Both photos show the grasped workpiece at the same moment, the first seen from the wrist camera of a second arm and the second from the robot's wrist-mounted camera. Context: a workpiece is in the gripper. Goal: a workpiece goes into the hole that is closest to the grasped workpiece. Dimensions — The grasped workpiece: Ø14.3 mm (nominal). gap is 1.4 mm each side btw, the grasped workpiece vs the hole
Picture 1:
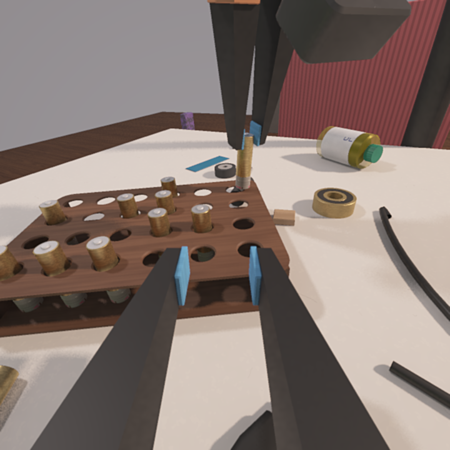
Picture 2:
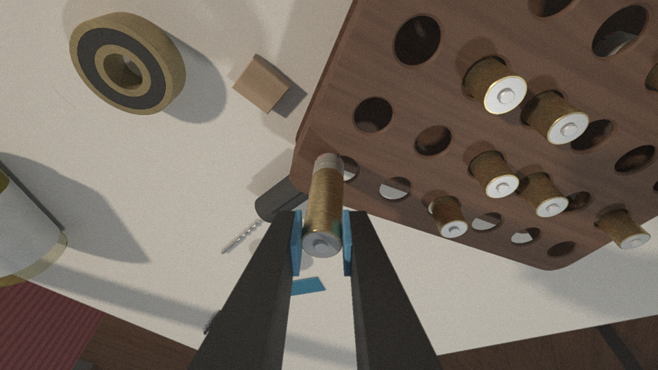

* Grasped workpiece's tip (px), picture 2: [329, 165]
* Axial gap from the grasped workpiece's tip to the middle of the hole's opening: 3 mm
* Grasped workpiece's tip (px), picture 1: [242, 186]
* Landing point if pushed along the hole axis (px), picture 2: [329, 161]
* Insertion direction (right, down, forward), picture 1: [0.06, 0.83, 0.55]

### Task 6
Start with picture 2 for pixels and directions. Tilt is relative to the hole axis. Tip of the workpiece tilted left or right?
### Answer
Right

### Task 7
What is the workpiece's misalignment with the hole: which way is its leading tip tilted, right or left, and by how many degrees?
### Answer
Right, 3 degrees
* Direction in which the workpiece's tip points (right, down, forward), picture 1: [-0.02, 0.82, 0.58]
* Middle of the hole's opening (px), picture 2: [341, 170]

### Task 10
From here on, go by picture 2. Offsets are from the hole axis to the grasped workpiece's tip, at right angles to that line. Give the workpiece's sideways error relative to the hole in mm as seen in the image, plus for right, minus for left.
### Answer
-6 mm

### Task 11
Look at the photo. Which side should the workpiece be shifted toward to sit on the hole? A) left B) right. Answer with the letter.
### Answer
B

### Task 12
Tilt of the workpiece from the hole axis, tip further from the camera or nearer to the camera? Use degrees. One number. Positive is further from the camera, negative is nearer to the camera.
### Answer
4

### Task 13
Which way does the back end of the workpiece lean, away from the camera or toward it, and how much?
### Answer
Toward the camera, 4 degrees.
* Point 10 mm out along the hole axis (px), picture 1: [234, 179]

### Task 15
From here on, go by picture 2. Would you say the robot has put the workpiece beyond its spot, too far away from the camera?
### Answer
No
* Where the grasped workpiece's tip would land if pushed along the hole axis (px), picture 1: [242, 189]
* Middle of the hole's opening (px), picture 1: [234, 188]
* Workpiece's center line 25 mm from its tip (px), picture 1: [244, 162]
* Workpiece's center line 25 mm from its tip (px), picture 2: [325, 198]
